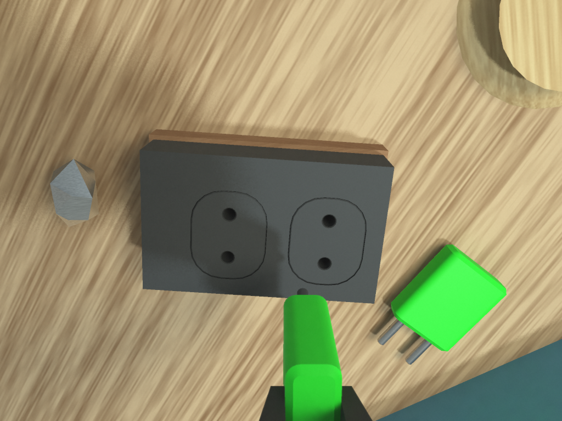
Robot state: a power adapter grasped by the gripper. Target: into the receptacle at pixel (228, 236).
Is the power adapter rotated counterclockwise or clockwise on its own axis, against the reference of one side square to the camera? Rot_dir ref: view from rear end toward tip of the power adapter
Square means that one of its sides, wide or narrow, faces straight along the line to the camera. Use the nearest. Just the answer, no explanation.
Clockwise
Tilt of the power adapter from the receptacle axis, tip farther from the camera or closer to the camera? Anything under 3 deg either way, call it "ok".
ok
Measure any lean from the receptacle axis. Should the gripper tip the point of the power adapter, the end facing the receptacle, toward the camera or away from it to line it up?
Toward the camera
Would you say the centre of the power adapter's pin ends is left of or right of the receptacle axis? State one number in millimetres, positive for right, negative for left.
31.5
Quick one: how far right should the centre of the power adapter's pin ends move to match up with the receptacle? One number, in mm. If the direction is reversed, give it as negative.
-31.5
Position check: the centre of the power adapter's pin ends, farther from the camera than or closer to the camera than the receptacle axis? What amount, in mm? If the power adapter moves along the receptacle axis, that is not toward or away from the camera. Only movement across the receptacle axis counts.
Farther, 20.9 mm
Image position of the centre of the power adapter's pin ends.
[302, 315]
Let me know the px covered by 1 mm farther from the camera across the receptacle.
2.3
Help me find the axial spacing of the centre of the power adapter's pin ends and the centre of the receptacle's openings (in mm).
23.2 mm
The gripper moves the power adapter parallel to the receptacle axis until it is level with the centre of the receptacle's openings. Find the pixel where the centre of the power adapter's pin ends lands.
[300, 287]
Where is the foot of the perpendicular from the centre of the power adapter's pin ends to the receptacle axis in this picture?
[222, 259]
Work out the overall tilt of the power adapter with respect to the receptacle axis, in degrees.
2.1 deg
